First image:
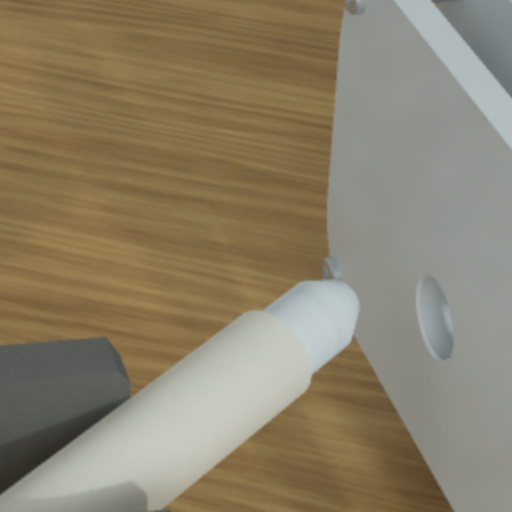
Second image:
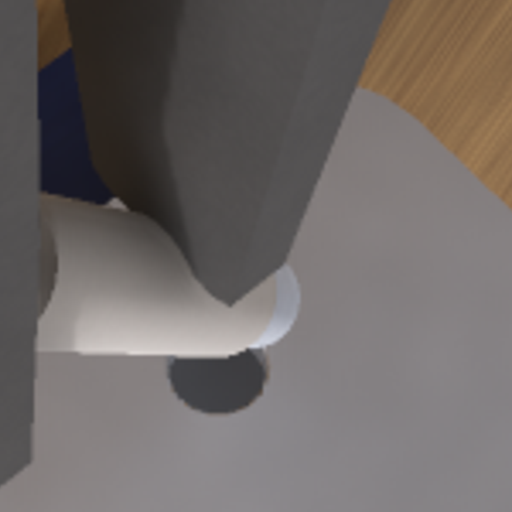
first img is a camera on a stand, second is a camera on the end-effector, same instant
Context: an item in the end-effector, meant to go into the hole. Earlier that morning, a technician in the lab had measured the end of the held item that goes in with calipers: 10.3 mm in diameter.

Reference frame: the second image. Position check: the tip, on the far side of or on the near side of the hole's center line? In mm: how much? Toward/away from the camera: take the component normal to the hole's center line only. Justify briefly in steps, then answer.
The second image: tip at [267, 300], hole at [217, 366]
The first image: tip at [341, 299], hole at [434, 318]
Let g be the gap along the axis, d the offset away from the second image's camera, and s the offset to the right in the second image
s ≈ 4.8 mm
In the second image it looks 7.3 mm out along the axis: 0.39 g + 0.92 d - 0.03 s = 7.3
In the first image it looks 11.4 mm out along the axis: 0.93 g + 0.36 d = 11.4
Solving: g = 10.9 mm, d = 3.5 mm
=> 3.5 mm to the far side
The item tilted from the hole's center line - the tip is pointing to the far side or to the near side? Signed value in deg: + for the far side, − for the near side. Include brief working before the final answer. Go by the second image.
Tip at [267, 300]
50 mm back along its center line: [58, 274]
If it were straight, that would be at [298, 37]
The difference has a component of 210.3 px to the near side
At about 10.83 px/mm, that's 210.3 / 10.83 = 19.4 mm
Its back end leans asin(19.4 / 50) = 23° that way, so its tip points to the far side
=> +23
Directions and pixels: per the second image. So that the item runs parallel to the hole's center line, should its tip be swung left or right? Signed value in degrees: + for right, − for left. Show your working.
Tip at [267, 300]
50 mm back along its center line: [58, 274]
If it were straight, that would be at [298, 37]
The difference has a component of 217.8 px left
At about 12.25 px/mm, that's 217.8 / 12.25 = 17.8 mm
Its back end leans asin(17.8 / 50) = 21° that way, so its tip points right
=> -21
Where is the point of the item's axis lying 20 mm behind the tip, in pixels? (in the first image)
[245, 375]
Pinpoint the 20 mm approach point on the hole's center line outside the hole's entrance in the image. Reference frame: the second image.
[222, 288]
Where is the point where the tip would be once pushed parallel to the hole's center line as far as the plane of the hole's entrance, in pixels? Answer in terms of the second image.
[263, 341]
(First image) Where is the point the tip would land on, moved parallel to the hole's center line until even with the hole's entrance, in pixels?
[417, 284]
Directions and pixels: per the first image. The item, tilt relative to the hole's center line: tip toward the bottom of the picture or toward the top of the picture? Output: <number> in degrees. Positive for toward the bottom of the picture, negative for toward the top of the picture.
-21
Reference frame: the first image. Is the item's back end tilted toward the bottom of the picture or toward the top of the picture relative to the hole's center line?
down
